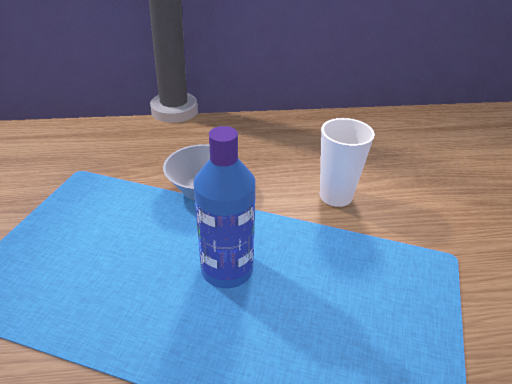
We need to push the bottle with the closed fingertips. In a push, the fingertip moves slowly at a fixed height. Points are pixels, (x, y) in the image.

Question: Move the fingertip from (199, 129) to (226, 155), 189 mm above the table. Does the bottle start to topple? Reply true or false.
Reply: true
